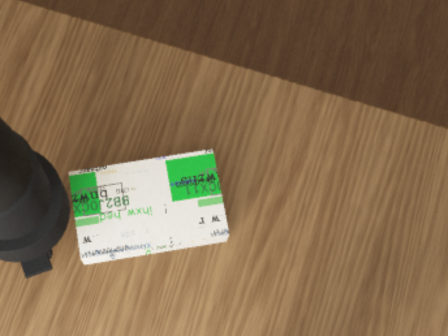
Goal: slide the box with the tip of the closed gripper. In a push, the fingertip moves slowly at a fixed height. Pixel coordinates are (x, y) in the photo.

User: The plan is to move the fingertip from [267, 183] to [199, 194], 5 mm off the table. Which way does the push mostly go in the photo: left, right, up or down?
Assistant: left

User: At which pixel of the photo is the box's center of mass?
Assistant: [148, 207]

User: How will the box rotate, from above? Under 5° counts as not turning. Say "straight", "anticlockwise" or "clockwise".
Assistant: straight
